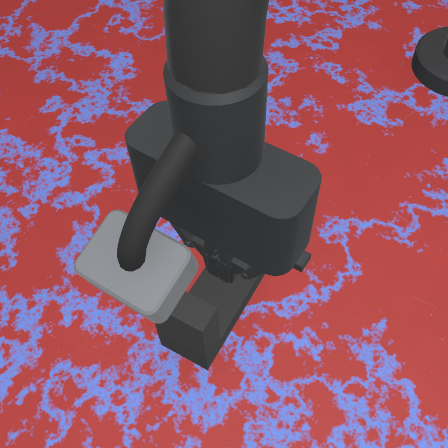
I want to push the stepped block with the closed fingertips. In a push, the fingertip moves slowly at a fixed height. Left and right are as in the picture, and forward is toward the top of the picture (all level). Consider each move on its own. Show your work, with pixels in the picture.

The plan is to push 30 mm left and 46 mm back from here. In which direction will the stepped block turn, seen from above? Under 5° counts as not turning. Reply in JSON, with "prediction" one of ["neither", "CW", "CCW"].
Center of mass: [204, 310]
Path: [224, 268] to [177, 331]
The line of the push goes through the center of mass.
That leaves almost no lever to turn it.
Answer: {"prediction": "neither"}

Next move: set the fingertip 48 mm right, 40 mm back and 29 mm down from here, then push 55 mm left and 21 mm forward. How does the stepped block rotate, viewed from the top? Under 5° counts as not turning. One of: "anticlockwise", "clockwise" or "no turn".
Center of mass: [204, 310]
Path: [296, 339] to [216, 312]
Looking along the push, its line passes 5 mm right of the center of mass.
Pushing on the right turns it counterclockwise.
Answer: anticlockwise

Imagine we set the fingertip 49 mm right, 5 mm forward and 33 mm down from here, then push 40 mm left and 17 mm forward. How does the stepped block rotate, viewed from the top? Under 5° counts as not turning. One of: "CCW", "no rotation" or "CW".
Center of mass: [204, 310]
Path: [292, 284] to [238, 265]
Looking along the push, its line passes 50 mm right of the center of mass.
Pushing on the right turns it counterclockwise.
Answer: CCW

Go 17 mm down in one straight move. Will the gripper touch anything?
Path of the gripper's tip: [224, 268] to [225, 280]
Height above the table: 40 mm to 22 mm
Nothing is in the way.
Answer: No

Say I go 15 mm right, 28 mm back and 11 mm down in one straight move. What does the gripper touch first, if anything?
Path of the gripper's tip: [224, 268] to [247, 312]
Height above the table: 40 mm to 29 mm
Nothing is in the way.
Answer: Nothing
